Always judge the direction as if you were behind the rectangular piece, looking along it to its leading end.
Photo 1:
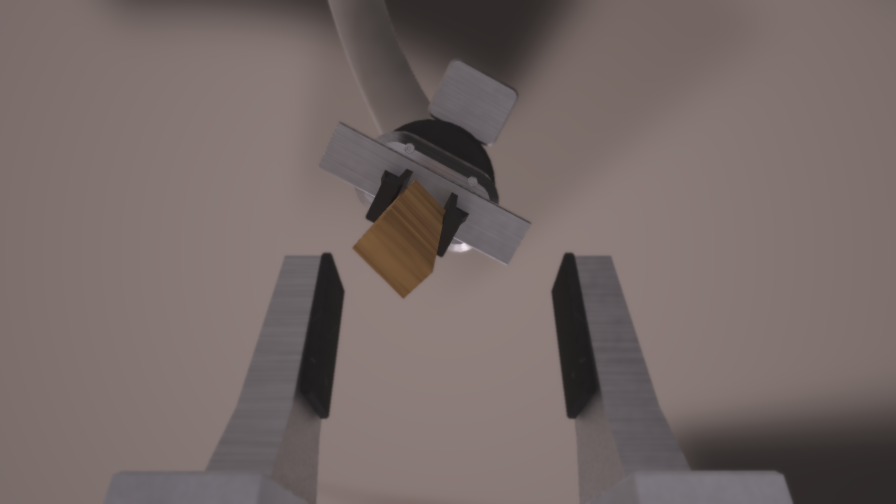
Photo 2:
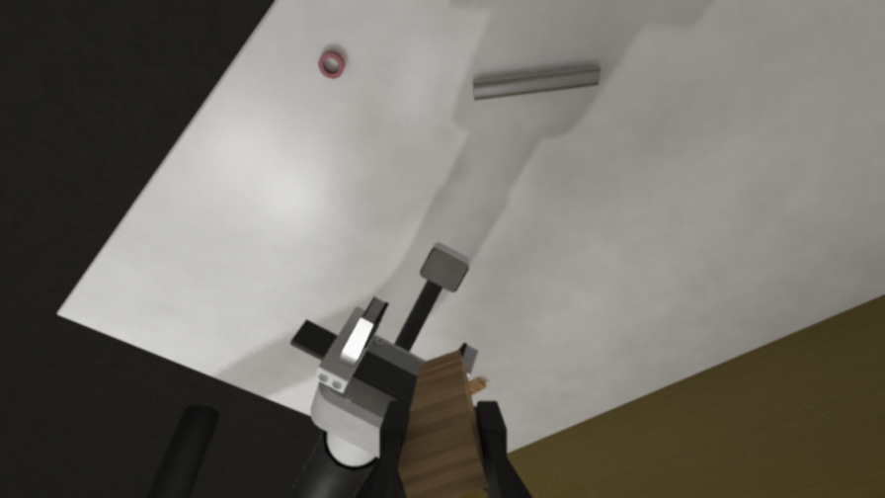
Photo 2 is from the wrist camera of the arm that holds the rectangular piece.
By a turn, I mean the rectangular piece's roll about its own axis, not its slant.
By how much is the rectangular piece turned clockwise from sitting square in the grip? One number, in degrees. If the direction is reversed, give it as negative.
-19
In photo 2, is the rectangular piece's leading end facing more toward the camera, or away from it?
away
